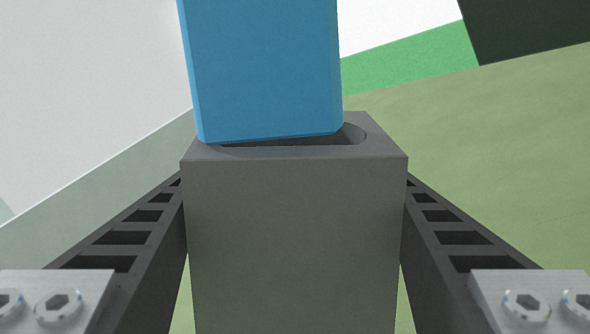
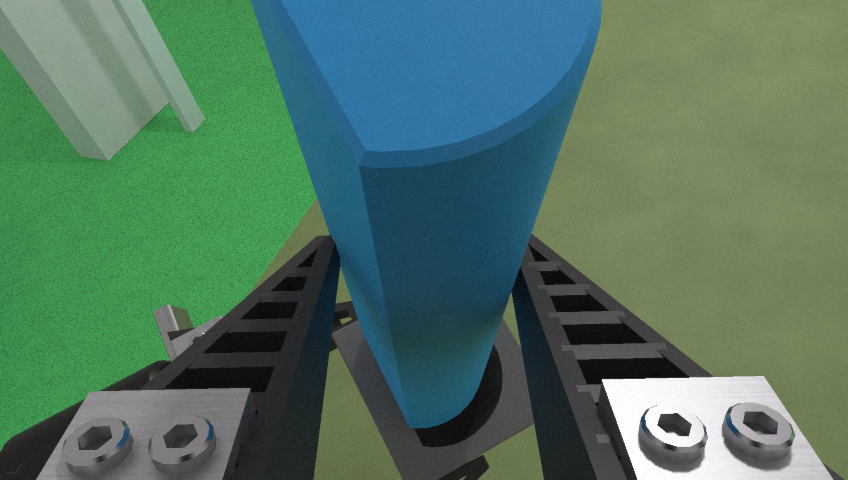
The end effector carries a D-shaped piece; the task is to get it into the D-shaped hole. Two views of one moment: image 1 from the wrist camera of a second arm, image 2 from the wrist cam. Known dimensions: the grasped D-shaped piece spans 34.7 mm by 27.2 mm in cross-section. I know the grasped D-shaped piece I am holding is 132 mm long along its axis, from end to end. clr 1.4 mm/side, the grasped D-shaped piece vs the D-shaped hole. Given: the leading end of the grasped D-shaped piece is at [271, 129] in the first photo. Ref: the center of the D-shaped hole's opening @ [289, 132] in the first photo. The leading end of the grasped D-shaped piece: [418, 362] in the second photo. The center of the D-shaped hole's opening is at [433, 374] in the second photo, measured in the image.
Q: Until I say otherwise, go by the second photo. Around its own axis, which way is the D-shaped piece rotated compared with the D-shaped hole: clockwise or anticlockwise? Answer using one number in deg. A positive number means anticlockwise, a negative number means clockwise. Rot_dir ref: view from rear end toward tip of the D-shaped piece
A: -1
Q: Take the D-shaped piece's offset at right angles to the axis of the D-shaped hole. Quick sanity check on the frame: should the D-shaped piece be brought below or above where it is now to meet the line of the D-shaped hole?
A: Below
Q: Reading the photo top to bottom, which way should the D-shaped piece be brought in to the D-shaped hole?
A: Toward the bottom
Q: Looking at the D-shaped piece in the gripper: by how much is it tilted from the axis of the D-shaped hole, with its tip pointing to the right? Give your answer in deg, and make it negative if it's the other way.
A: 2
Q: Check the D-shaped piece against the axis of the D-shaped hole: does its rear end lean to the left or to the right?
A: Left
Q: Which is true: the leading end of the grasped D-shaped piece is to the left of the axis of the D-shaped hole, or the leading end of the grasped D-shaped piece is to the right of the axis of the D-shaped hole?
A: Left
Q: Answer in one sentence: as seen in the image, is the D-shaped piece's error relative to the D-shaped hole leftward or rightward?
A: Its error is leftward.
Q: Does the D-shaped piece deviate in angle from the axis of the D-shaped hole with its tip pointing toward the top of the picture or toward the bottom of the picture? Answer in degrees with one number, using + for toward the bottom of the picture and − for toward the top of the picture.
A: 4
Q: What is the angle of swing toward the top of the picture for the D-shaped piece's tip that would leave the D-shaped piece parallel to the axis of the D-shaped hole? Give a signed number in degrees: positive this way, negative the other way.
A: 4
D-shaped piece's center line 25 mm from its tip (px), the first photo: [259, 20]
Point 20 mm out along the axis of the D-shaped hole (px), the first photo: [288, 49]
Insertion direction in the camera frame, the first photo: [0.01, 0.95, 0.32]
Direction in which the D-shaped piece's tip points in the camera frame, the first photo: [0.09, 0.94, 0.33]
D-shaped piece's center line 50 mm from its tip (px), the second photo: [414, 302]
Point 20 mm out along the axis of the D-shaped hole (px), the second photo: [437, 361]
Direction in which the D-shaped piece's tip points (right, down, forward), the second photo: [0.01, 0.42, 0.91]
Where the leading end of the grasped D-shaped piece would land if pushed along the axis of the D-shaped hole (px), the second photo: [418, 363]
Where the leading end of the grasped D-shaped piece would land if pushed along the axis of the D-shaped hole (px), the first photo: [271, 135]
